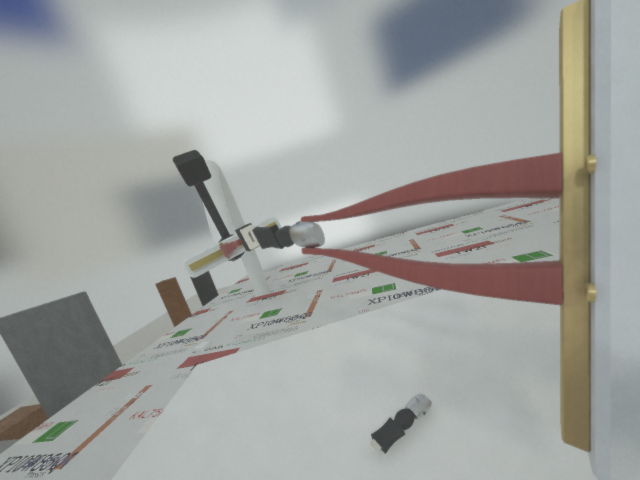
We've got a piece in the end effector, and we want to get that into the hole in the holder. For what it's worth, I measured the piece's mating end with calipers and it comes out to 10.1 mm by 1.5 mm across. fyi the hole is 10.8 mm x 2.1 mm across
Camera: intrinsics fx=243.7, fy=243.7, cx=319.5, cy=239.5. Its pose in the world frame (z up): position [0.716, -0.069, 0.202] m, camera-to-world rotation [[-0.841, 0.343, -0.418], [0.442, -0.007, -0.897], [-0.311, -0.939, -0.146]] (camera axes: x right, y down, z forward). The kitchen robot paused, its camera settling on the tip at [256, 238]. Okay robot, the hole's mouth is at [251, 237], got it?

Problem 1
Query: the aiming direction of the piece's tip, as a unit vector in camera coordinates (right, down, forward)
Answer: [-0.72, 0.03, 0.69]
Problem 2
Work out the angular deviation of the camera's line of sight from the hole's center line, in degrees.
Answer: 11 degrees
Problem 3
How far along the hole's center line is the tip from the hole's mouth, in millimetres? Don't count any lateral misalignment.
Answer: Hard to tell when looking along the axis: about 18 to 41 mm. A look from the side would help.
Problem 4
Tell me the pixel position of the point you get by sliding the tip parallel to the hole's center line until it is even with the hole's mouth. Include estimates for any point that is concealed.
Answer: [249, 238]
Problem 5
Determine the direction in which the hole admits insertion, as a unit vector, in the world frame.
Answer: [0.00, -1.00, 0.01]
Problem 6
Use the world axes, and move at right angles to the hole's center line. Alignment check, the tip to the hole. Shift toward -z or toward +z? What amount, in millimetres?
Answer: +z, 0.4 mm
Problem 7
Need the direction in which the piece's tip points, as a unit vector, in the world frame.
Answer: [0.33, -0.94, 0.10]
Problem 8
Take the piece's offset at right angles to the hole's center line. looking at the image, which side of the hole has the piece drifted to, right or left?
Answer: left
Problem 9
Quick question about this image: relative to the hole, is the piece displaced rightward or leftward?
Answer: It's displaced leftward.
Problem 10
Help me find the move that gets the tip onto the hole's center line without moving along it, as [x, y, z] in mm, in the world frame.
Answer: [-1.7, 0.0, 0.4]
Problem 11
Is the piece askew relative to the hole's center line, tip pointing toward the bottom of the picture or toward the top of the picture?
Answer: down
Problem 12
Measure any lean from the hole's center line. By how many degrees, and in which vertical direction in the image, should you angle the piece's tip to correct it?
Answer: 2° up
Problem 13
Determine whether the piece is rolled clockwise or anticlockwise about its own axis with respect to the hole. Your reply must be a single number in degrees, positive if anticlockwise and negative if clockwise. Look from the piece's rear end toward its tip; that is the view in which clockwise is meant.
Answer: 3
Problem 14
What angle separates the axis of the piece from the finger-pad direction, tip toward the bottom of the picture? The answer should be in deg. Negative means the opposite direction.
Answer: 1
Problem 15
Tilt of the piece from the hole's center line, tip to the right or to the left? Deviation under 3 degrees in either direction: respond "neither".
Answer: left
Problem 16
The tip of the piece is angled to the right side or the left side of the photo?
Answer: It is angled to the left side.
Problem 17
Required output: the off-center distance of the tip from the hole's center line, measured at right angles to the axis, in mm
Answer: 1.8 mm
